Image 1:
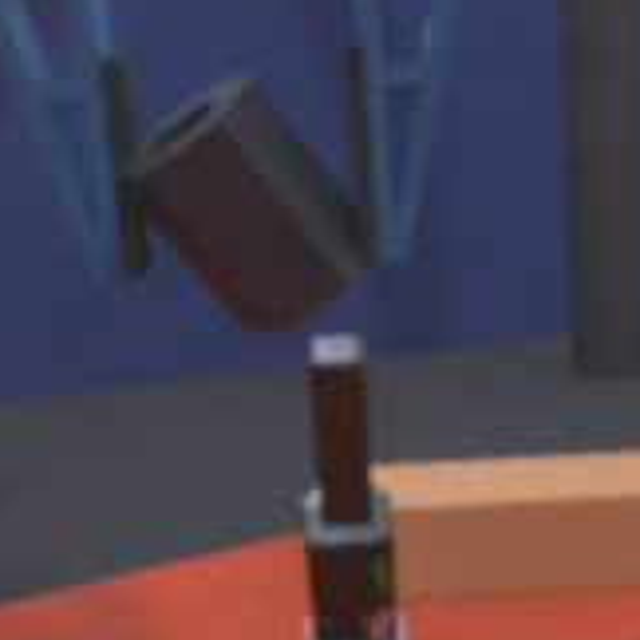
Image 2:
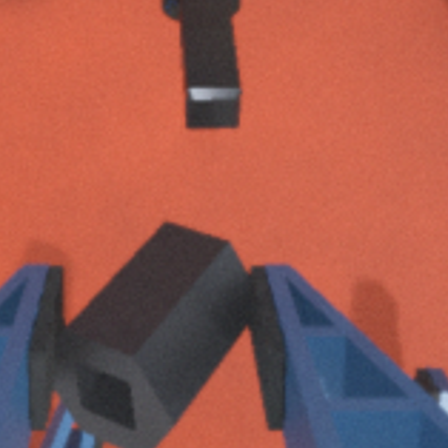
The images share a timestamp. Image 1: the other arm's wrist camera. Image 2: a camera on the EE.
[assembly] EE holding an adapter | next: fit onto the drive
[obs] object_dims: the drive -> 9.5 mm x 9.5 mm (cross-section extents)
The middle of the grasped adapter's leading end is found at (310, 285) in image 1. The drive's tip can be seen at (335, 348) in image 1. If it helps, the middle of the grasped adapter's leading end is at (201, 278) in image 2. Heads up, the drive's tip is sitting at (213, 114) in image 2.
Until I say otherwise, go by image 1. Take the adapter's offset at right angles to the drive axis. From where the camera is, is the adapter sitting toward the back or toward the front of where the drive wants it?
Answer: front
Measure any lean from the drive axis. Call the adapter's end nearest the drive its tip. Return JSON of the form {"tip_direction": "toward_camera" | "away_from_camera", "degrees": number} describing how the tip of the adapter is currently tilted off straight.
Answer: {"tip_direction": "toward_camera", "degrees": 9}
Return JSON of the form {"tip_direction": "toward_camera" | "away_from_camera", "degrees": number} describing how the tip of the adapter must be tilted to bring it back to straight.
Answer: {"tip_direction": "away_from_camera", "degrees": 9}
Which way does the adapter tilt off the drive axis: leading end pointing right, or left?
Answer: Right
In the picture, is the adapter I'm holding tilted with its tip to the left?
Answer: No
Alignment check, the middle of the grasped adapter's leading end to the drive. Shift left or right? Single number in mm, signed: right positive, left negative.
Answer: +3.1
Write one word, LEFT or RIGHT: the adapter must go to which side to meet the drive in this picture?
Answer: RIGHT
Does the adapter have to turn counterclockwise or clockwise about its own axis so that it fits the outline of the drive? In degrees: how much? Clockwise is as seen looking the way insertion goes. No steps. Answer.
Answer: 8° clockwise
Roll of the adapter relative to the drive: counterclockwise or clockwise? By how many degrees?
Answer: 8° counterclockwise
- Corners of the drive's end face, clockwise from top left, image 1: (311, 336), (358, 334), (360, 361), (312, 364)
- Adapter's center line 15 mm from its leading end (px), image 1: (244, 204)
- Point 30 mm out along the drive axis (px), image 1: (323, 184)
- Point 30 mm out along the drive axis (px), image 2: (226, 250)
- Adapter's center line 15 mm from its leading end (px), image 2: (153, 336)
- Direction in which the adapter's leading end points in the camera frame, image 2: [0.53, -0.44, 0.73]
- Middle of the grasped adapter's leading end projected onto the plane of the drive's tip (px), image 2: (194, 179)
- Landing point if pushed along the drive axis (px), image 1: (320, 409)
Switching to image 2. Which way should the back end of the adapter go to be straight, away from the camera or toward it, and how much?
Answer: Away from the camera, 12 degrees.
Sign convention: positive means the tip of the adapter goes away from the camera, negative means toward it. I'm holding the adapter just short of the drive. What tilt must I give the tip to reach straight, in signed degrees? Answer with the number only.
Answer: -12
